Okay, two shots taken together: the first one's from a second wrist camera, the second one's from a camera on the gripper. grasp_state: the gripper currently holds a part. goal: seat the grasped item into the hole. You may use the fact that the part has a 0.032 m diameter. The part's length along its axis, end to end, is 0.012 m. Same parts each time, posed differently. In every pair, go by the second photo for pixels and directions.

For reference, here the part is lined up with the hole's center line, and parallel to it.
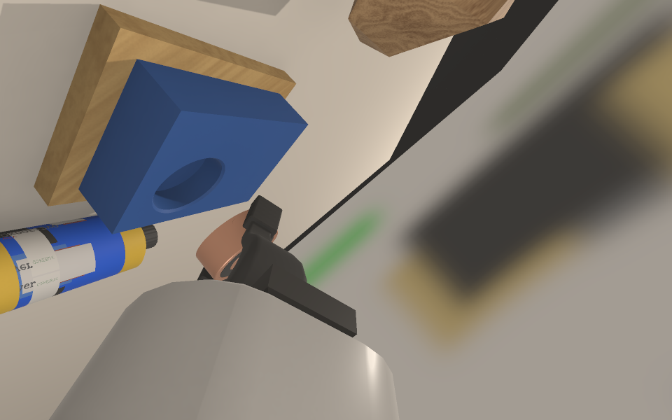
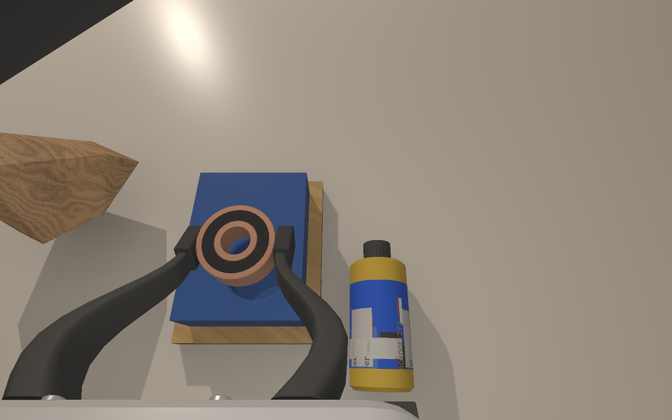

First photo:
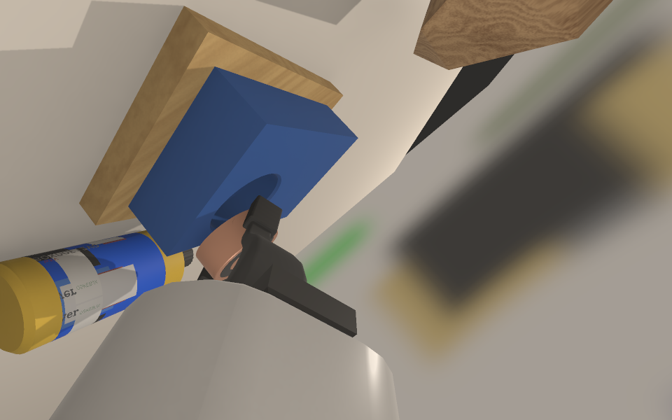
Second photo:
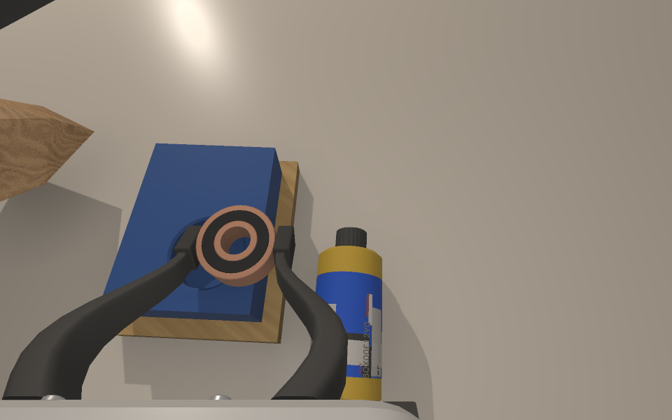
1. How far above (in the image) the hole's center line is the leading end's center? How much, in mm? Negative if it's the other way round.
0
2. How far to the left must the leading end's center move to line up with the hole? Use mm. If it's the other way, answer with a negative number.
17
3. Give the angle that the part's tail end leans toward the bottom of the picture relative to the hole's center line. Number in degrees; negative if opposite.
0
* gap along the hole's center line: 2 mm

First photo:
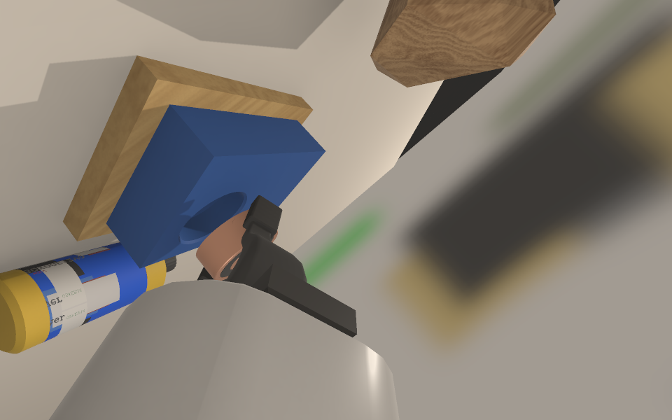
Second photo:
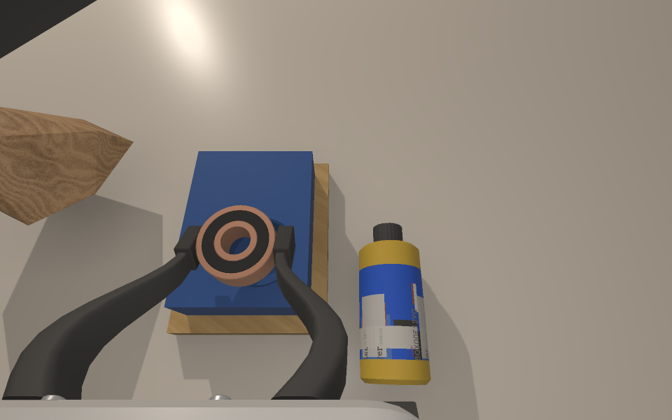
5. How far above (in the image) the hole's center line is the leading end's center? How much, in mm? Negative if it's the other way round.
-4
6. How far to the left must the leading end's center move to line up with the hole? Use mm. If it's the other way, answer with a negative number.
-4
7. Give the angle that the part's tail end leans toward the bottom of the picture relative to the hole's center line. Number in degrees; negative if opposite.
0
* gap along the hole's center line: 12 mm

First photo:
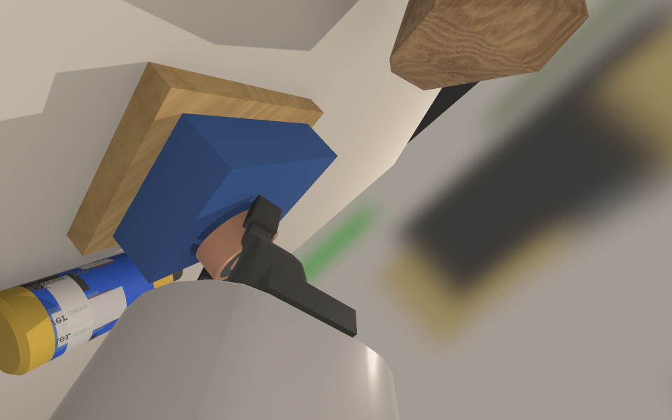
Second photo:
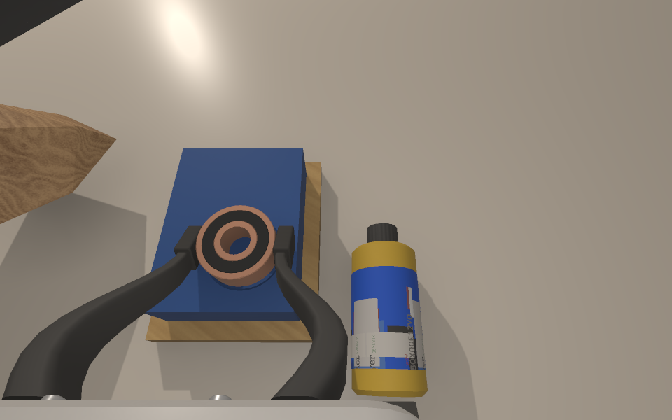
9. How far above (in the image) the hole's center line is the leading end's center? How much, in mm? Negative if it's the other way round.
0
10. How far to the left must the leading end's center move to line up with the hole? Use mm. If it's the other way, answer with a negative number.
0
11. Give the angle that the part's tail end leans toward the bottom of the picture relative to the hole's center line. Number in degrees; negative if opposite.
1
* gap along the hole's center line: 3 mm

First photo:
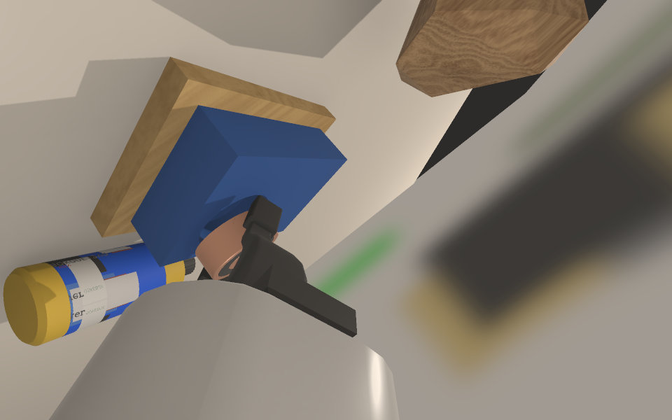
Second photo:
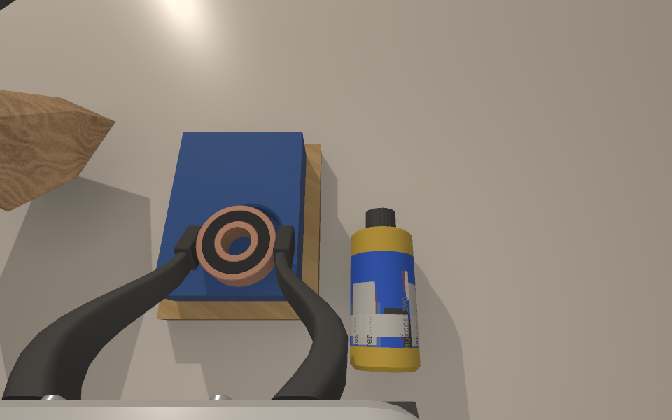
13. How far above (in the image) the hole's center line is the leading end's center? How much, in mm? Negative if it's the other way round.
-7
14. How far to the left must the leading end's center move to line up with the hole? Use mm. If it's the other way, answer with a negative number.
0
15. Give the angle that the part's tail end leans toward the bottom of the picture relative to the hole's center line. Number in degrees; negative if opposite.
-3
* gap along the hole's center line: 5 mm

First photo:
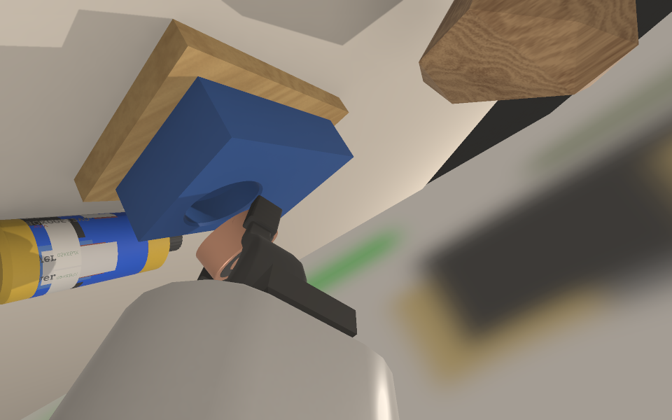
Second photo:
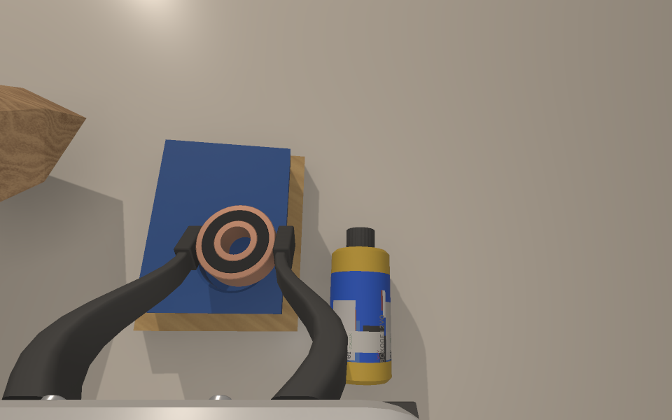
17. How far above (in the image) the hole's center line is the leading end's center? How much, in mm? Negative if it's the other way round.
0
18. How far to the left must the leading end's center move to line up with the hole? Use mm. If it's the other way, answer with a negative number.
6
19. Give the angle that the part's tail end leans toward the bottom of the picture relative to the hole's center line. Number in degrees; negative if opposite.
-8
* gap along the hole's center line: 11 mm
